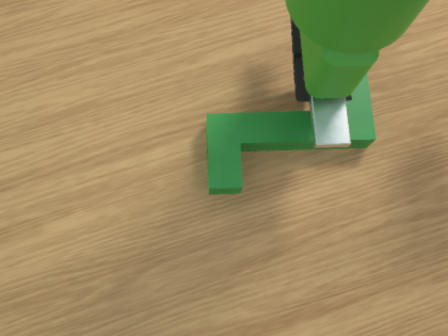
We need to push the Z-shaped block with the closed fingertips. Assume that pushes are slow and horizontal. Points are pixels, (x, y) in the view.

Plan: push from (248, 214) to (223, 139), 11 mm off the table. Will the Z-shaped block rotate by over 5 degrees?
Yes.
